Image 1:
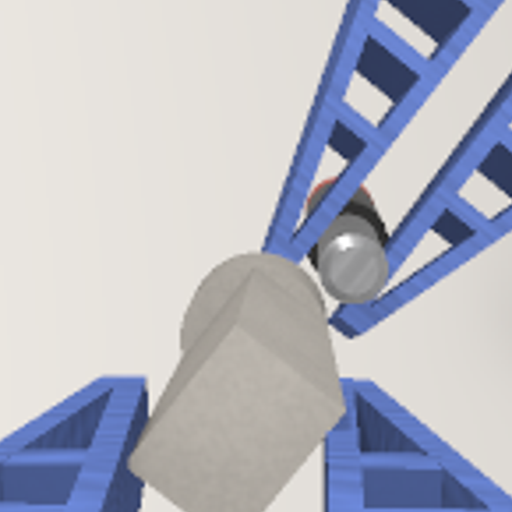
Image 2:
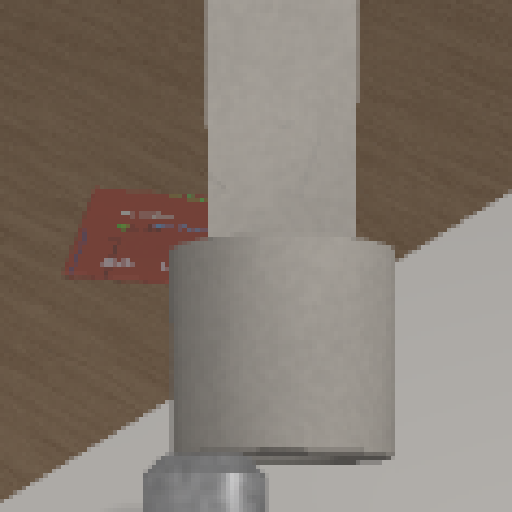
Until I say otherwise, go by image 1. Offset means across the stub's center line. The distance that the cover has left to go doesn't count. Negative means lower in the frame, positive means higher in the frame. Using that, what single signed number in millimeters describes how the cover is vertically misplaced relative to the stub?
-6 mm
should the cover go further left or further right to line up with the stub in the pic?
further right
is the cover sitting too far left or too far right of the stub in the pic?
too far left
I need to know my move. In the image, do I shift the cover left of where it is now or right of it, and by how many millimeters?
Right of it, 12 mm
